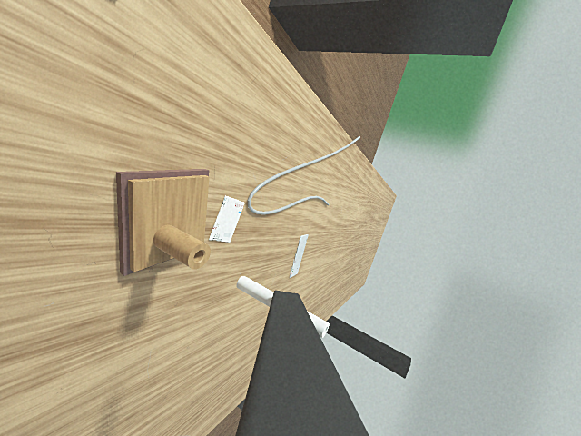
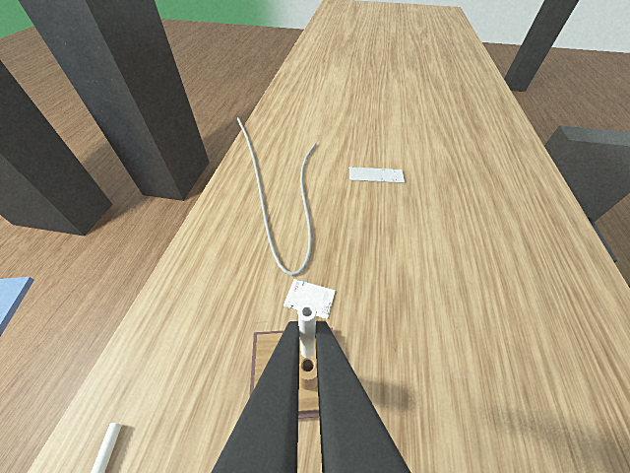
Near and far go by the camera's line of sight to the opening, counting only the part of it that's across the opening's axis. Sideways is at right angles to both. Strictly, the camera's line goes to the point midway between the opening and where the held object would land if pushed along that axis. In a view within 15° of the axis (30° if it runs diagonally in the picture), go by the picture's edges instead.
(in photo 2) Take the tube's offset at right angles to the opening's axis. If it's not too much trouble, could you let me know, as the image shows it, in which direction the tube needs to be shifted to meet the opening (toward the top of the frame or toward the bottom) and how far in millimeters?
Toward the top of the frame, 1.7 mm

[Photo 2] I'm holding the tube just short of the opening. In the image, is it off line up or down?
down
